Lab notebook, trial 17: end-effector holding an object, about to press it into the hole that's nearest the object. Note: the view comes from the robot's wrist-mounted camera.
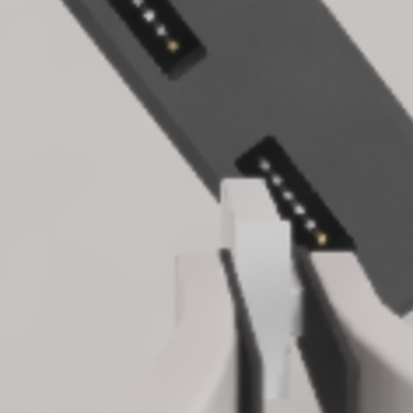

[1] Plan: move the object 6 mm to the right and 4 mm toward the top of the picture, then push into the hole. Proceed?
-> Not yet. Tilt the object's back end 2° to the right, pivoting on its leading end. Twist it 37° anticlockwise, as seen from its back end. Then make that move, and slide it straight in.

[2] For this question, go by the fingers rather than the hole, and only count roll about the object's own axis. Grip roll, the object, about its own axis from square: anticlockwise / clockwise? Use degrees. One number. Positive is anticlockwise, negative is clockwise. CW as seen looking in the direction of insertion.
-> -1

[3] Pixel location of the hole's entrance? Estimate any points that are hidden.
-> (296,205)

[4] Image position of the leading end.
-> (241,248)

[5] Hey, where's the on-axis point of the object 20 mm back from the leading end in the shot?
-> (259,303)

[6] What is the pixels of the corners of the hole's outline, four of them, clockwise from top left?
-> (231,162), (270,132), (360,248), (321,278)

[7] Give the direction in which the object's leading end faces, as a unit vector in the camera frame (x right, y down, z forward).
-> [0.02, -0.13, 0.99]

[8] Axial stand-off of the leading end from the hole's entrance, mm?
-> Hard to tell when looking along the axis: roughly 0 to 4 mm. A look from the side would settle it.

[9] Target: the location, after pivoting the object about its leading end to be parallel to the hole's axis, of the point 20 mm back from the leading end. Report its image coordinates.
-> (268,296)

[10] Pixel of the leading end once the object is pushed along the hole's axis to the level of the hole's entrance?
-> (241,247)
